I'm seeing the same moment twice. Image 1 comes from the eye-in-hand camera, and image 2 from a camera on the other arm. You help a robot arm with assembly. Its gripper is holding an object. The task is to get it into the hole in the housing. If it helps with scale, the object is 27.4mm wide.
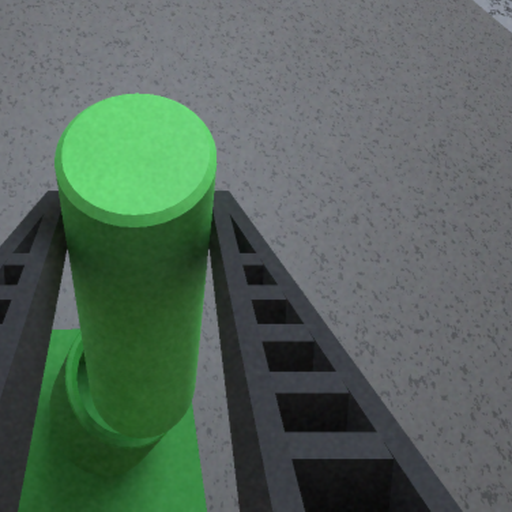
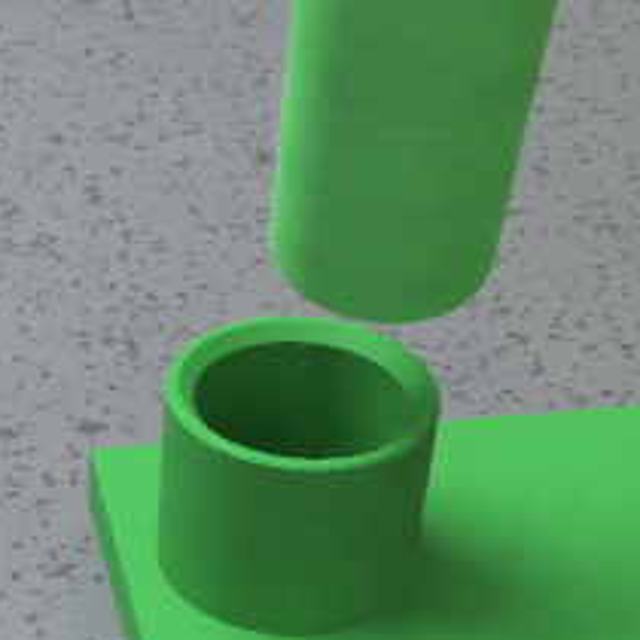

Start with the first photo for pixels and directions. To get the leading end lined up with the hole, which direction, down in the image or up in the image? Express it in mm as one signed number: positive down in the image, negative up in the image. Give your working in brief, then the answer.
Leading end at (142, 378), hole at (126, 374)
Gap along the axis ≈ 20.2 mm
Pushed straight in, it lands at (124, 404)
Its miss has a component of 30.3 px down in the image
Scale that way ≈ 3.98 px/mm
Offset = 30.3 / 3.98 = 7.6 mm
Answer: -7.6
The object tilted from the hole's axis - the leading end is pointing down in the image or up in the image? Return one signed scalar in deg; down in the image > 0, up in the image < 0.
2
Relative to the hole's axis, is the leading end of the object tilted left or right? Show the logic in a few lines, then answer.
Leading end at (142, 378)
50 mm back along its center line: (139, 280)
If it were straight, that would be at (203, 291)
The difference has a component of 61.4 px left
At about 4.6 px/mm, that's 61.4 / 4.6 = 13.3 mm
Its tail end leans asin(13.3 / 50) = 15° that way, so its leading end points right
Answer: right
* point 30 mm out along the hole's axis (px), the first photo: (154, 331)
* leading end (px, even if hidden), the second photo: (380, 248)
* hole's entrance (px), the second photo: (302, 386)
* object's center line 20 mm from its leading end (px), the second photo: (403, 117)
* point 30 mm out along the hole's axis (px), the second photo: (326, 171)
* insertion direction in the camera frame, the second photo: [-0.02, 0.72, 0.69]
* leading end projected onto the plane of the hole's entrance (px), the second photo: (361, 388)
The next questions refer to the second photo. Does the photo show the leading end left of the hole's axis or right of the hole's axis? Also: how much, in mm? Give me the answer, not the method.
7.6 mm right
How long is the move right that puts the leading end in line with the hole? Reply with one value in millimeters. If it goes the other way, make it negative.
-7.6
